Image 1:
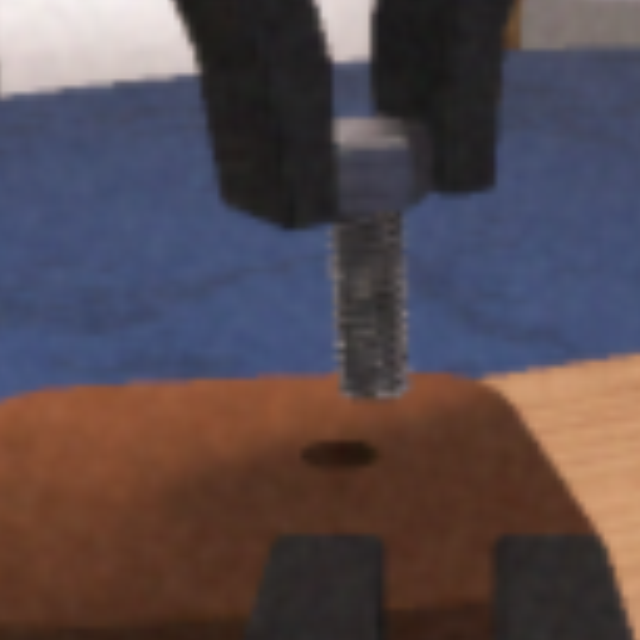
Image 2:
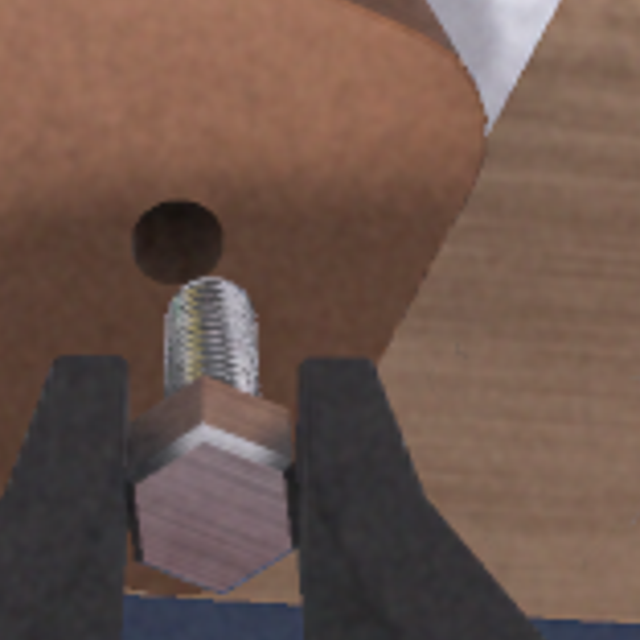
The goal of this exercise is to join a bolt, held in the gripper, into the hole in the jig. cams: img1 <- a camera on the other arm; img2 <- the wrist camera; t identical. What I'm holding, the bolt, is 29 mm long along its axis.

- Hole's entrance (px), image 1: (339, 454)
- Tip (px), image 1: (374, 388)
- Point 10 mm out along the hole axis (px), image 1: (340, 369)
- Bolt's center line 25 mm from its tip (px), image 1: (363, 165)
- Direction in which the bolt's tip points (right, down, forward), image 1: [0.03, 0.87, 0.49]
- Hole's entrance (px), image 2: (177, 243)
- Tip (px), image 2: (210, 315)
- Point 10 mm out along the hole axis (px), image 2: (184, 296)
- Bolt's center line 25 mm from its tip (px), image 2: (212, 485)
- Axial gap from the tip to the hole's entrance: 8 mm
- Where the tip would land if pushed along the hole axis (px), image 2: (203, 271)
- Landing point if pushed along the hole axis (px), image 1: (373, 458)
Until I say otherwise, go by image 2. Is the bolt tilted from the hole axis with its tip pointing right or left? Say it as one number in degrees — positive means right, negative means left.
4
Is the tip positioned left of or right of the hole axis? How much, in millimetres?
Right, 2 mm
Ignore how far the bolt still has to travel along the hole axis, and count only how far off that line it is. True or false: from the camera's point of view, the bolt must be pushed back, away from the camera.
False
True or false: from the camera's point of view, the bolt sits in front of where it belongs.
False
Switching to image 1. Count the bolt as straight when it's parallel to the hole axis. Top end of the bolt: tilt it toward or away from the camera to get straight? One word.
away
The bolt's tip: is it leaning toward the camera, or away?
away
